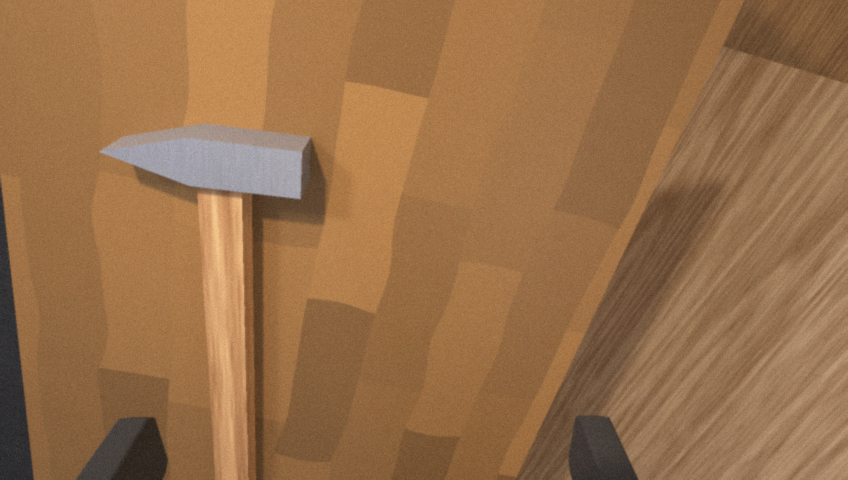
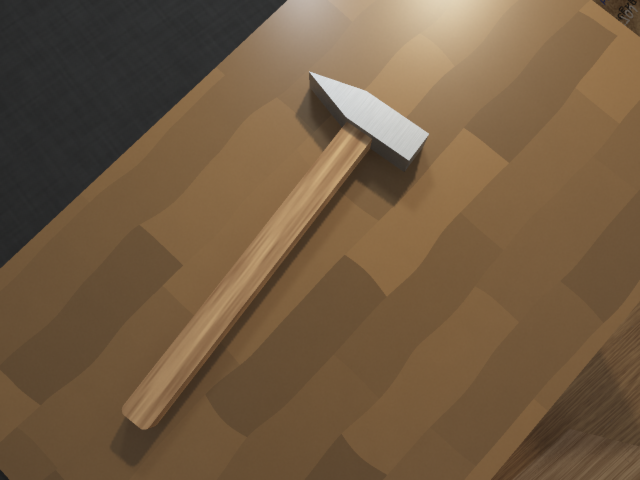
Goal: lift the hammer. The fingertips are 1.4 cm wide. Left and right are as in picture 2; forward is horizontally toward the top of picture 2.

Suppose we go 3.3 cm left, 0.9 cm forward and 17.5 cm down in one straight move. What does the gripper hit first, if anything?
Nothing
